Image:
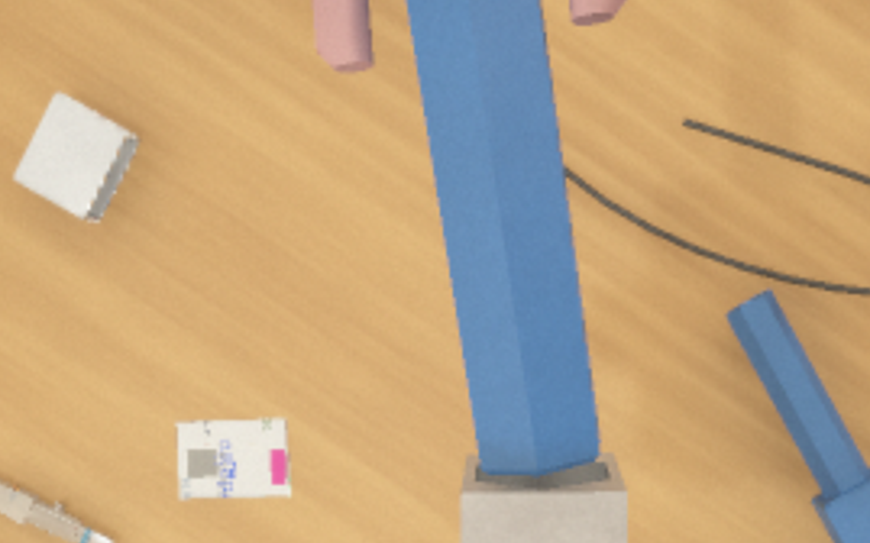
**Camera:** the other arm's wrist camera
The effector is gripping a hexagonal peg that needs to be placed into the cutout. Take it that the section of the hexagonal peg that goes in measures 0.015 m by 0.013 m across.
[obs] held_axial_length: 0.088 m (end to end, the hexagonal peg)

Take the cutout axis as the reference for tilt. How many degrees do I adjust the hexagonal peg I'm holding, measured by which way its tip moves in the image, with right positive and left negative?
-8°
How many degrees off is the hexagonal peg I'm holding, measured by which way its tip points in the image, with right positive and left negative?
8°
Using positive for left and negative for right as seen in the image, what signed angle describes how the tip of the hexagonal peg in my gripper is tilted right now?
-8°
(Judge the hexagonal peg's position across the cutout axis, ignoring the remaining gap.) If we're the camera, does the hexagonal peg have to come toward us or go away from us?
away from us
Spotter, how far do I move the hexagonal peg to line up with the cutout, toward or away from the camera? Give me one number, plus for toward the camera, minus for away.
-3 mm
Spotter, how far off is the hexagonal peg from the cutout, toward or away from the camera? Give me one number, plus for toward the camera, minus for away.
+3 mm
